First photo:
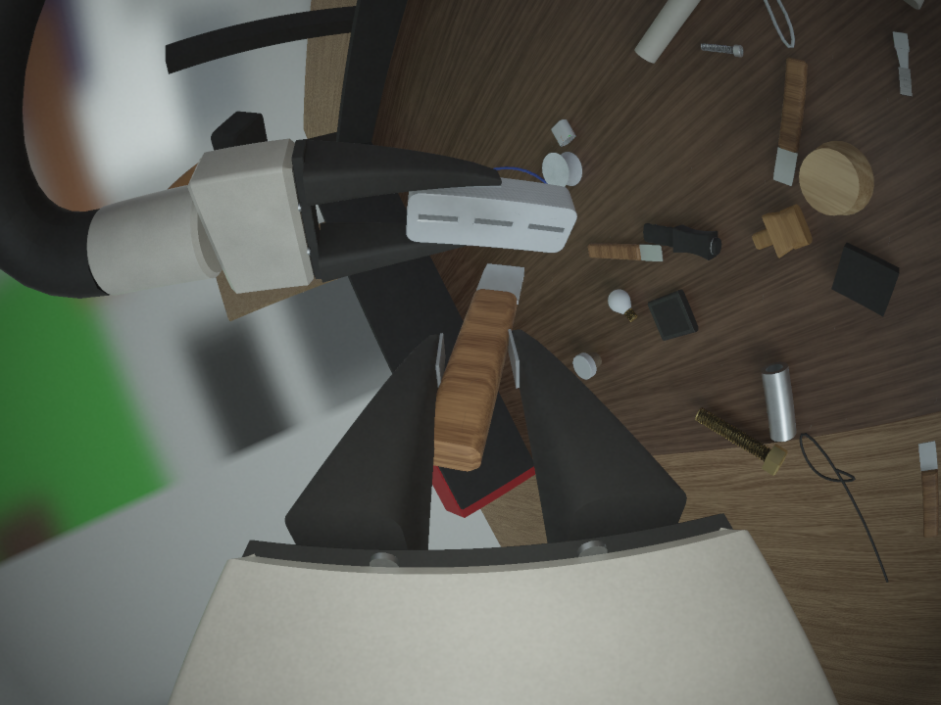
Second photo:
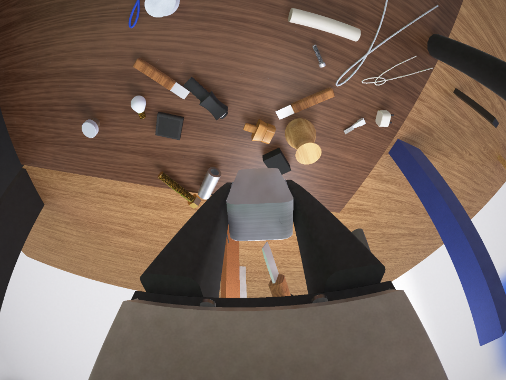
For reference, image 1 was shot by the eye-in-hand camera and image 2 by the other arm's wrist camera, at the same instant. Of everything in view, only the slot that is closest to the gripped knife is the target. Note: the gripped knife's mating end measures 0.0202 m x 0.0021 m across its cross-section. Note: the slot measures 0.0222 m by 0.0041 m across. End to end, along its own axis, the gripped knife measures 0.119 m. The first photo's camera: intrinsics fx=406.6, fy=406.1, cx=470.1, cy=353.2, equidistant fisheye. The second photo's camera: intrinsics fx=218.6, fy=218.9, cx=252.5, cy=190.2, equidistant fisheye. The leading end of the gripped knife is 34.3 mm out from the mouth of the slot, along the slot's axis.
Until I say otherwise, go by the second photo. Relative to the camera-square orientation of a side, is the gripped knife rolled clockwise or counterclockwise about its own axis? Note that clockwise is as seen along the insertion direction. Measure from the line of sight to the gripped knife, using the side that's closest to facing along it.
Counterclockwise
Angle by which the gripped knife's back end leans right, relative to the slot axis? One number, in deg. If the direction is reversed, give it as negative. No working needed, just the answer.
+16
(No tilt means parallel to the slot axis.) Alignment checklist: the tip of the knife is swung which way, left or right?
left
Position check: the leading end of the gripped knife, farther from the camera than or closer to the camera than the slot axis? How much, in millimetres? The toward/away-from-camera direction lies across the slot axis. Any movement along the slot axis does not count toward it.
Farther, 3 mm
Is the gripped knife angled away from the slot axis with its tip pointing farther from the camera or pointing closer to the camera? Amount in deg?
Farther, 18°
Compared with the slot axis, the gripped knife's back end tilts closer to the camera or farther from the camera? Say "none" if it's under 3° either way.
Closer
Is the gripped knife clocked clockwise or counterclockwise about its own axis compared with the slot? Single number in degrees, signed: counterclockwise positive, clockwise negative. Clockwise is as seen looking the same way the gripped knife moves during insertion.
+11
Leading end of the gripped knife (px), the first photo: (506, 266)
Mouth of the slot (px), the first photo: (493, 223)
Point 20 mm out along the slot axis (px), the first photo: (496, 247)
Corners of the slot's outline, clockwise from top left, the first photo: (475, 219), (513, 222), (511, 227), (474, 224)
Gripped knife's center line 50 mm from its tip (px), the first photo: (488, 323)
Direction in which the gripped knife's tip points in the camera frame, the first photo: [0.21, -0.65, 0.73]
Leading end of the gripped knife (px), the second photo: (264, 244)
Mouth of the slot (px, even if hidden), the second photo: (262, 208)
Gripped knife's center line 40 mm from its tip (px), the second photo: (278, 285)
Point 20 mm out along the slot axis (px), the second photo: (262, 231)
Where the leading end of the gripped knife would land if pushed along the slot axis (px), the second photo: (263, 207)
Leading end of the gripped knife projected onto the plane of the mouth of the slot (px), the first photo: (500, 222)
